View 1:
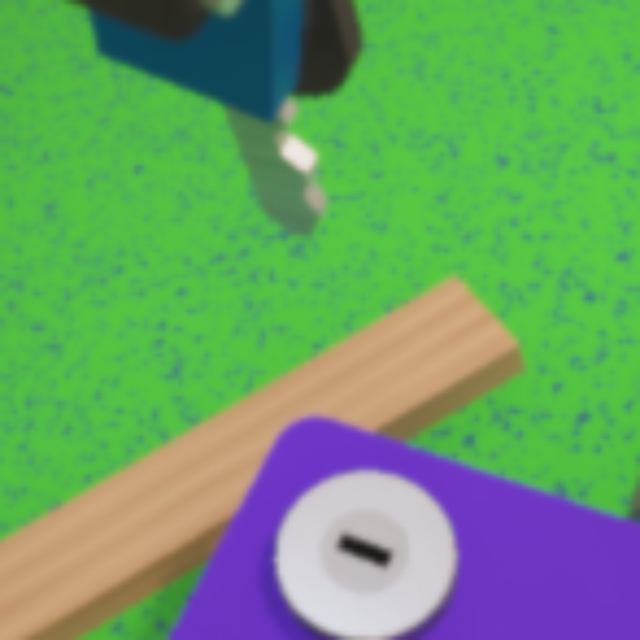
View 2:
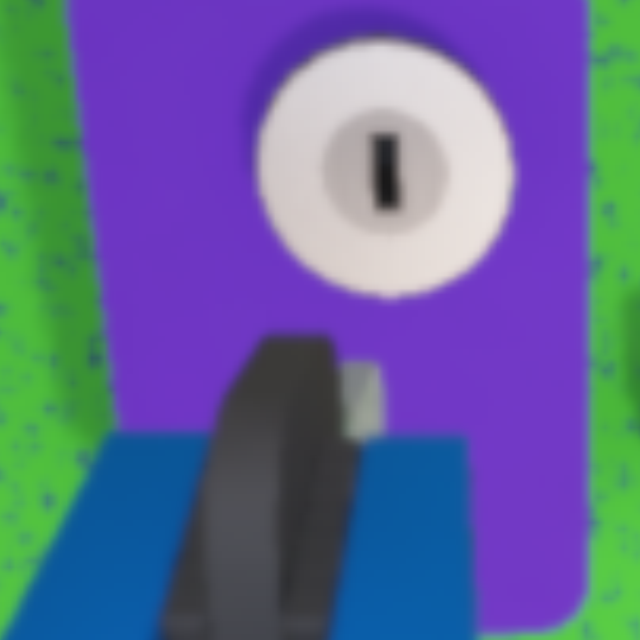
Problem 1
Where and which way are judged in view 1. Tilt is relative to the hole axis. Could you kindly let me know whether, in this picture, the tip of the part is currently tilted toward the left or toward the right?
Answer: The tip is tilted toward the right.

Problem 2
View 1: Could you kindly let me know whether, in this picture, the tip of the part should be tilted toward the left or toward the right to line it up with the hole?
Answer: The tip should be tilted toward the left.
